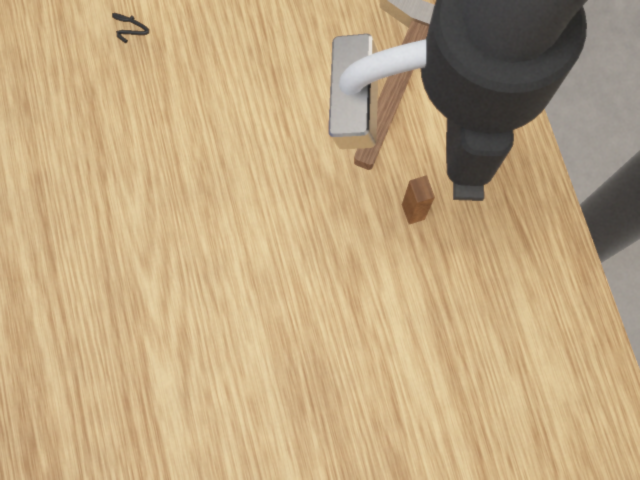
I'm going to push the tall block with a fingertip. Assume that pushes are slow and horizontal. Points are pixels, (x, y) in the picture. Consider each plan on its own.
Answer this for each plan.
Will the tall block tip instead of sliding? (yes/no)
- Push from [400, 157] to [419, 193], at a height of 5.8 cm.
yes
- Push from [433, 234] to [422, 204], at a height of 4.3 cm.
yes
